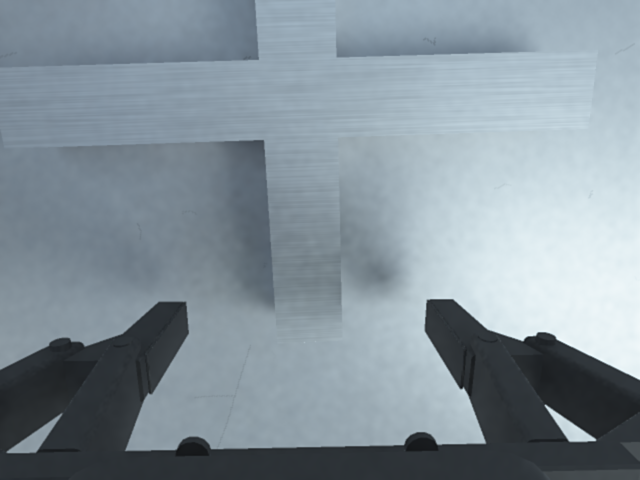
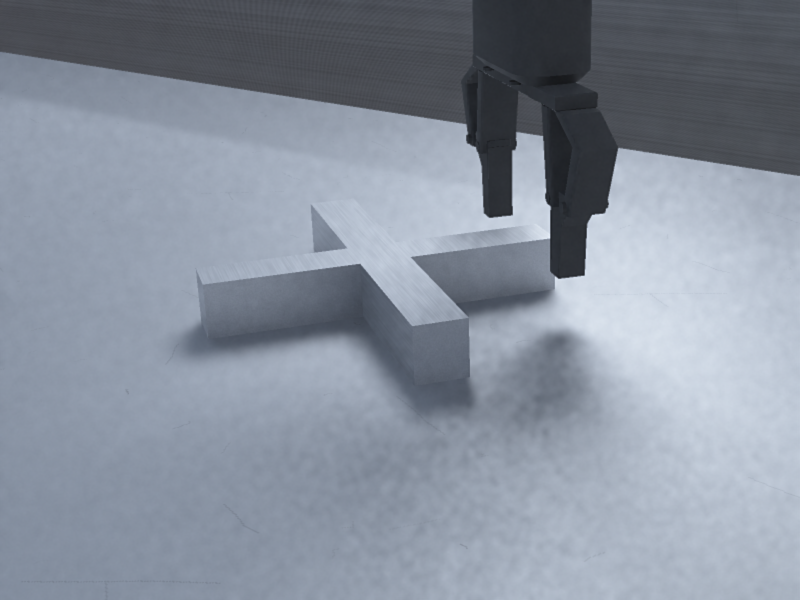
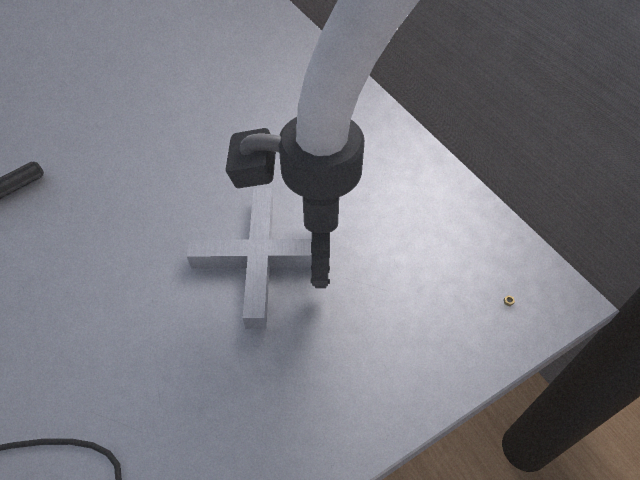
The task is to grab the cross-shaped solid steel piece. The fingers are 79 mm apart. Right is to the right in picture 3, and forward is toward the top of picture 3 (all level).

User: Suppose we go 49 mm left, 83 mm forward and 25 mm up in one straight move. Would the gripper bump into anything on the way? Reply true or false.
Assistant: false
